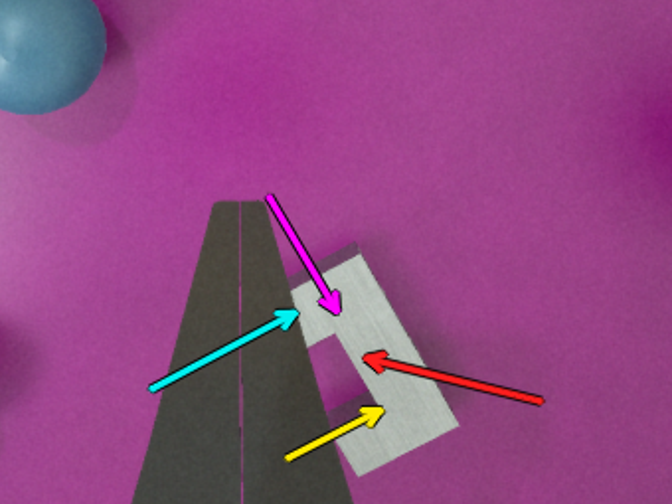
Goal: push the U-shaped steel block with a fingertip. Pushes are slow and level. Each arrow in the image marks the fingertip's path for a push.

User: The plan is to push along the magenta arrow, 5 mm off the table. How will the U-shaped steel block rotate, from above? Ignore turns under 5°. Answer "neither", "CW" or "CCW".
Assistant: neither
